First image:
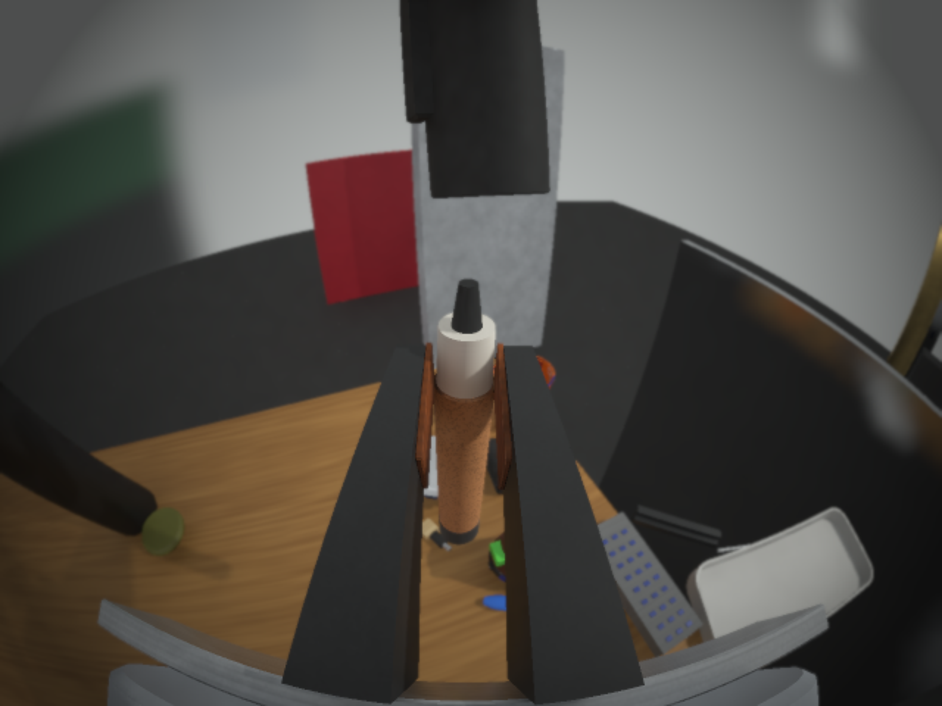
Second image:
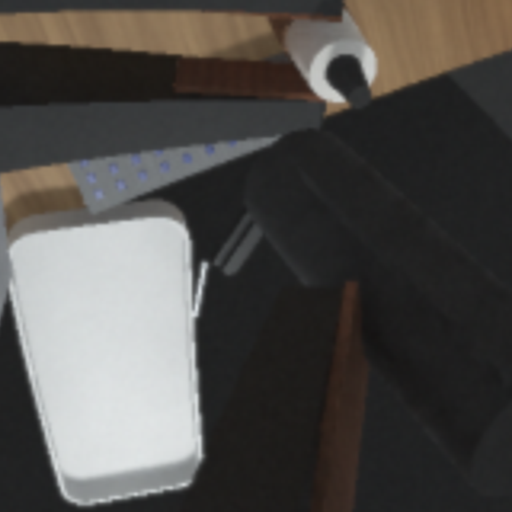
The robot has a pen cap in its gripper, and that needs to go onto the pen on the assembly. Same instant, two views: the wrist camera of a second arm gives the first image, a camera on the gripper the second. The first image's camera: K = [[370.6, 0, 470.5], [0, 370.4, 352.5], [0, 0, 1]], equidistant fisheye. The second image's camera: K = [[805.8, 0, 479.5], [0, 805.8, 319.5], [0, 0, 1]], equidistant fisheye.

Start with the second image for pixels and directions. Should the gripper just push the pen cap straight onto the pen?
Not yet. Tilt the pen cap's rear end 11.6° left, pivoting on its leading end. Move the pen cap 15 mm right and 7 mm to the far side. Then guide it straight on.
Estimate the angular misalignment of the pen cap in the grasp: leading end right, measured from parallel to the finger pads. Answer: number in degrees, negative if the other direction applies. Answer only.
-35.8
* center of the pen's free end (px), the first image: [468, 282]
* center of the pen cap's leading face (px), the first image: [490, 194]
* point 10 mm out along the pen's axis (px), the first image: [470, 237]
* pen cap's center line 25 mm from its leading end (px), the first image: [479, 34]
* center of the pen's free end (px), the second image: [360, 97]
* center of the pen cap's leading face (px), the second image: [298, 182]
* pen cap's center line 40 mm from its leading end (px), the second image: [454, 344]
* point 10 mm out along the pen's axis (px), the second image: [379, 126]
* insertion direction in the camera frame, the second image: [-0.41, -0.67, 0.62]
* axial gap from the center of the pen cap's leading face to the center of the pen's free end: 22 mm
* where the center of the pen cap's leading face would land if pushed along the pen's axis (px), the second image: [266, 110]
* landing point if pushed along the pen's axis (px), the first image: [482, 323]
